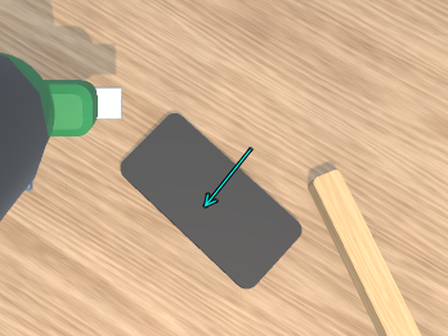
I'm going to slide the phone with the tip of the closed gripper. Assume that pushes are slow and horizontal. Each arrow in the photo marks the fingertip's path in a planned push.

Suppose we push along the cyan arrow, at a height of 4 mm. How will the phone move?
It slides along with almost no turn.
